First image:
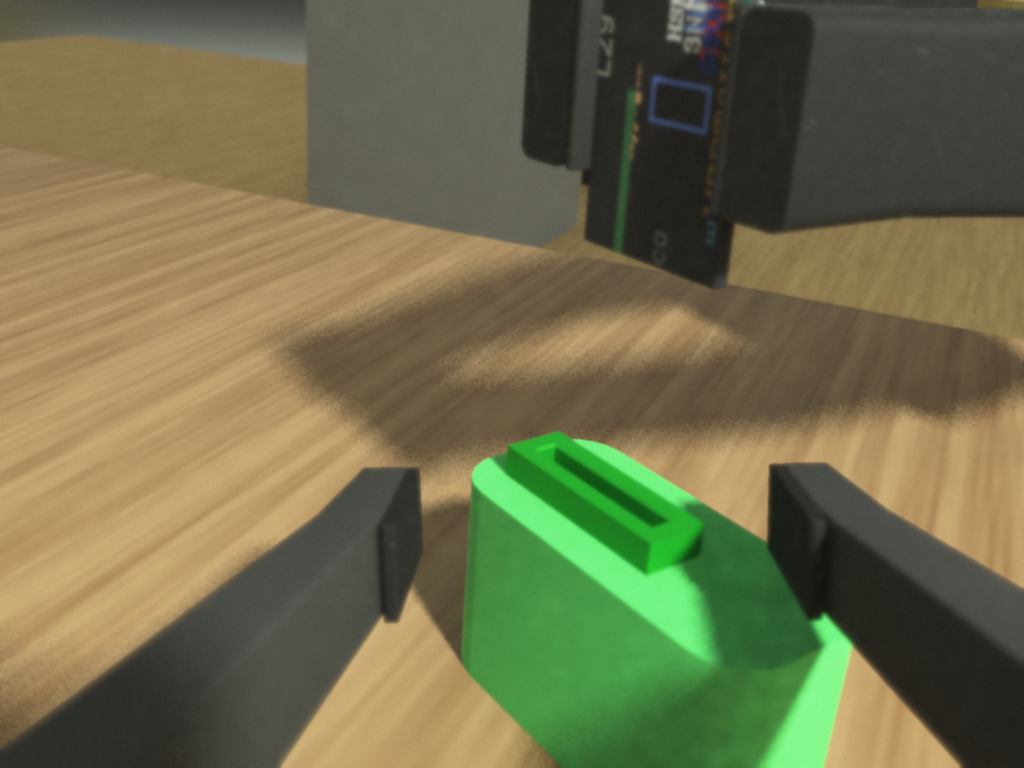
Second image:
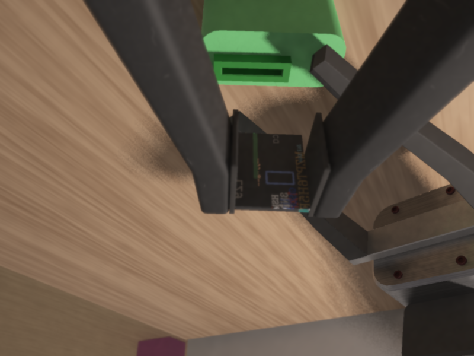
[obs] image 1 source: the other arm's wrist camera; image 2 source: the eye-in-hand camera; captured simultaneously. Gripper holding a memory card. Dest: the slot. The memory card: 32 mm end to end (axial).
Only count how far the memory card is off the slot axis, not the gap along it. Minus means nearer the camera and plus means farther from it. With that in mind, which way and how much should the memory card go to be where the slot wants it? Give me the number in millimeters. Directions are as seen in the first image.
+4.4 mm
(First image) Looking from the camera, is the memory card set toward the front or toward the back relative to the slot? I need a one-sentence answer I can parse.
It is set toward the front.
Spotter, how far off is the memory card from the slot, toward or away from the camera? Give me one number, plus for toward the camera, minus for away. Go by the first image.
+4.4 mm
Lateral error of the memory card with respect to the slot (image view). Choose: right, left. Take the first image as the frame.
Right
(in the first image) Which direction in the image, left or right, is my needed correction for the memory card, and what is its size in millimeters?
Left, 3.2 mm
